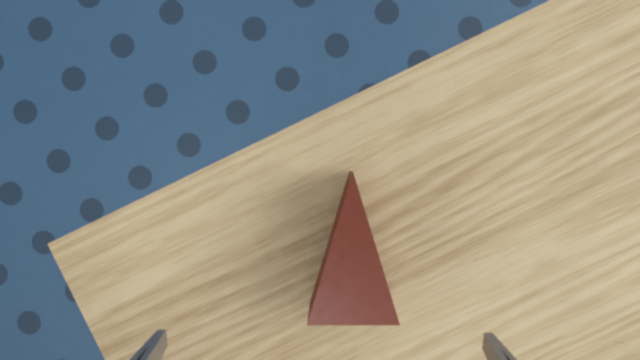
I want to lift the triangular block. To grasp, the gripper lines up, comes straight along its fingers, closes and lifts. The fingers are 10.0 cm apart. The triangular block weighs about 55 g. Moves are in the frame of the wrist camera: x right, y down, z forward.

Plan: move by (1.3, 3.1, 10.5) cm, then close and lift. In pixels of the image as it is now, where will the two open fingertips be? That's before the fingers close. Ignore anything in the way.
(253, 331) and (440, 333)

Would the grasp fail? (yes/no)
yes

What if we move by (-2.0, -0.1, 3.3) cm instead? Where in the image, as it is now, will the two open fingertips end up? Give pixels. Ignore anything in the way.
(143, 306) and (402, 308)

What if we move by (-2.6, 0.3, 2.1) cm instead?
(115, 327) and (391, 330)

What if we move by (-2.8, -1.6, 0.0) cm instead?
(78, 288) and (393, 291)

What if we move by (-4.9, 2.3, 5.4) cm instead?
(92, 349) and (324, 351)
